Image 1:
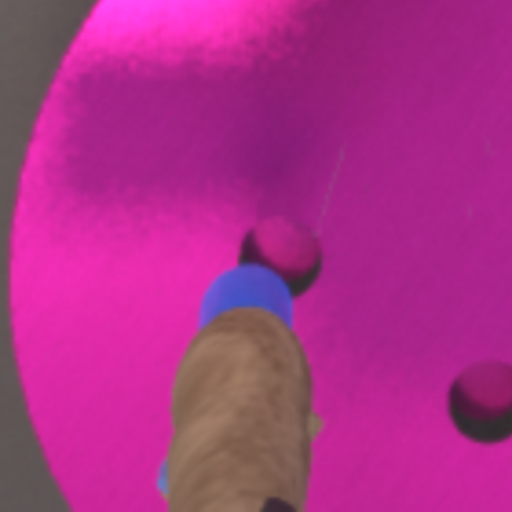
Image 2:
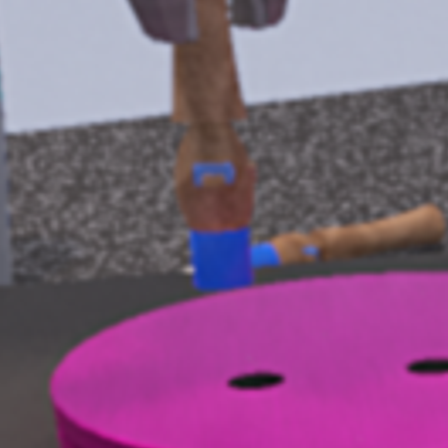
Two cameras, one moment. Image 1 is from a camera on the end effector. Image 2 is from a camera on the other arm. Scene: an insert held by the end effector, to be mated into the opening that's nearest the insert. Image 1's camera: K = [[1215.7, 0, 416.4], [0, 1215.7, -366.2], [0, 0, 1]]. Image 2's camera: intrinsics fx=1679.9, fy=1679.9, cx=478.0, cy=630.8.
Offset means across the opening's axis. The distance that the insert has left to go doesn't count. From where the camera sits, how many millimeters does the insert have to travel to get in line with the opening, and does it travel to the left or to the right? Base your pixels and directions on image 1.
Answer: 3 mm, to the right
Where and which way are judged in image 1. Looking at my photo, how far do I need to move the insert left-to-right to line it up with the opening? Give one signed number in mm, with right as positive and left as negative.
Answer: +3 mm
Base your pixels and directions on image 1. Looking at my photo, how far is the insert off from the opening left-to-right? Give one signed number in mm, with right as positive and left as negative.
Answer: -3 mm
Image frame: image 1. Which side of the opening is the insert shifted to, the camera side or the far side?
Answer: The camera side, 2 mm.
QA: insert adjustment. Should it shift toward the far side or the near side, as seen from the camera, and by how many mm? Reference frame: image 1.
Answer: Far side, 2 mm
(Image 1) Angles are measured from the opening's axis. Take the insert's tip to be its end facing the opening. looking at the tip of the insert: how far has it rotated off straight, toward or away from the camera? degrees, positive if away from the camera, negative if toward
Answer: +4°
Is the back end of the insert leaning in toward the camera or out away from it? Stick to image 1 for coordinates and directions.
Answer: toward
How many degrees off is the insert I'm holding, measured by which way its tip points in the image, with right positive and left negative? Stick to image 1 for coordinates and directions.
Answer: -3°
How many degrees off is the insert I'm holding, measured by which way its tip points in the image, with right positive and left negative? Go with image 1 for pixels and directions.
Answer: -3°
